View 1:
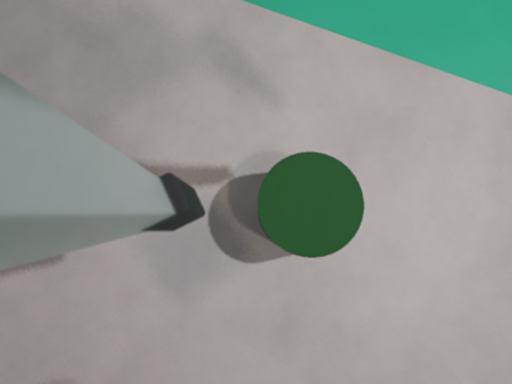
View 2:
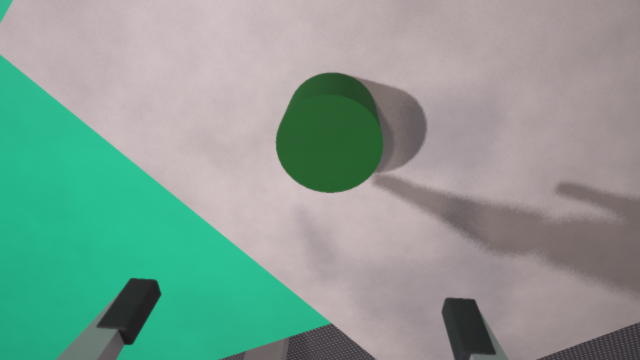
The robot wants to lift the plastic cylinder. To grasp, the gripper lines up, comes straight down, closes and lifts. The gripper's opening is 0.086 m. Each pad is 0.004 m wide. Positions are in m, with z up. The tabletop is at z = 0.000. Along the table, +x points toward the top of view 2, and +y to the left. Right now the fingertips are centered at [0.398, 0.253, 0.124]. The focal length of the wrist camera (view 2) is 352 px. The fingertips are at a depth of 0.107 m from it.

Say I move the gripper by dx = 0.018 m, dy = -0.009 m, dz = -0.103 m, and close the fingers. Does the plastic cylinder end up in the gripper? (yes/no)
yes

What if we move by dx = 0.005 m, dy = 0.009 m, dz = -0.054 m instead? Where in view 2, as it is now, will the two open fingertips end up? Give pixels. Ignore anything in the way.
[194, 182] and [392, 191]
